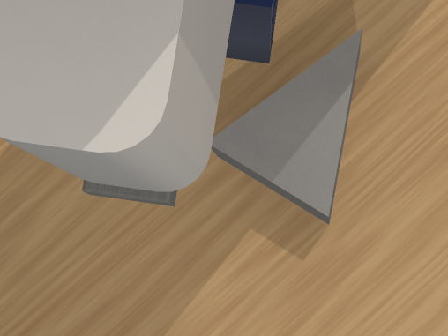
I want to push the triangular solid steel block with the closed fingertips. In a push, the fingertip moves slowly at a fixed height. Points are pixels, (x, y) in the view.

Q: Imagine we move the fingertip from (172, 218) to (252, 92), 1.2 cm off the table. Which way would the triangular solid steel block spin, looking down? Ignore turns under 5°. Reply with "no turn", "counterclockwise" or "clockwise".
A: clockwise
